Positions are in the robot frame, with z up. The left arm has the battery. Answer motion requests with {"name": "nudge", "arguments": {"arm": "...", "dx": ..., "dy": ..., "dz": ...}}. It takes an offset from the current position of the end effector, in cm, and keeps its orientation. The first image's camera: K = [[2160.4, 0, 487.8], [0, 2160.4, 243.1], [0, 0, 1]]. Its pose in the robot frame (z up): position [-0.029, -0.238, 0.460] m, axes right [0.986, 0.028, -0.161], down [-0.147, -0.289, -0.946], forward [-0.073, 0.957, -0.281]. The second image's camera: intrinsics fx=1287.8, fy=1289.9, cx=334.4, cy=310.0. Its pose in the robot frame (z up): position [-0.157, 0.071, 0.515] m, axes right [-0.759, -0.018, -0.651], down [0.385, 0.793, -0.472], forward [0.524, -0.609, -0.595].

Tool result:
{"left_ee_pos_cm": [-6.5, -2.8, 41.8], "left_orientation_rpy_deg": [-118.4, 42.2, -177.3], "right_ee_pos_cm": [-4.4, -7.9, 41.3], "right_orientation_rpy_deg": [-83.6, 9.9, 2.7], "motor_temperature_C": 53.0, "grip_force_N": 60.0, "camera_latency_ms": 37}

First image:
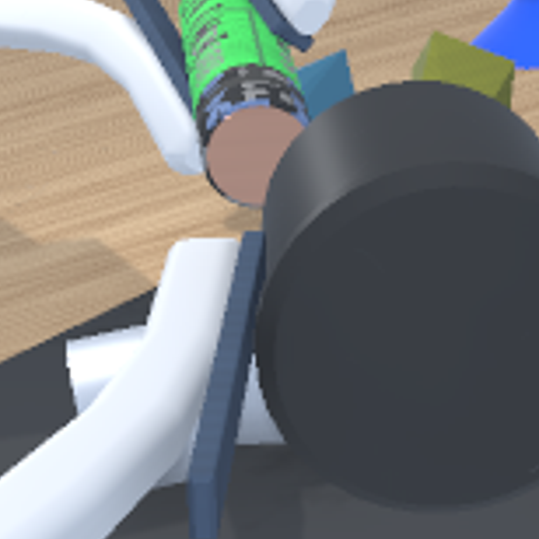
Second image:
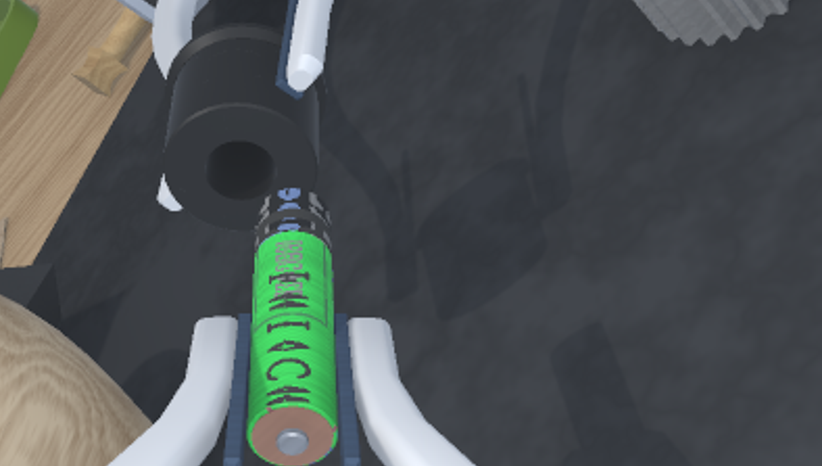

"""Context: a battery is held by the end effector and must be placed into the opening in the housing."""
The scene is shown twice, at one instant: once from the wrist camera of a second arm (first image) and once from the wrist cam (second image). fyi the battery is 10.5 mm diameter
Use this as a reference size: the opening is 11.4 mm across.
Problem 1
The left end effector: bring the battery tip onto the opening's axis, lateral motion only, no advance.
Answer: {"name": "nudge", "arguments": {"arm": "left", "dx": 1.1, "dy": 0.2, "dz": 0.0}}

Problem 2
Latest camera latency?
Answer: 37 ms
